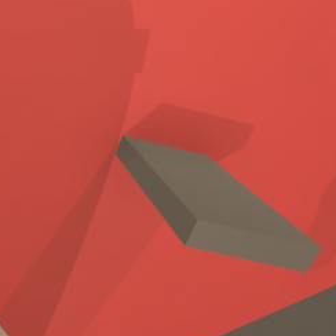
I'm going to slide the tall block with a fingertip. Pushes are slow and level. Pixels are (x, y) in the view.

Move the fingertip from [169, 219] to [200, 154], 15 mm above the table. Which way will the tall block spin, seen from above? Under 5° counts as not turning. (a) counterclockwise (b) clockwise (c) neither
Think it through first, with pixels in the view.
In the view, it goes mostly up.
The center of mass is at [198, 191]. Projected to the push's height, it's at [169, 162].
The push's line passes right of the center of mass.
Pushing up, right of the center of mass, turns it counterclockwise.
Answer: a
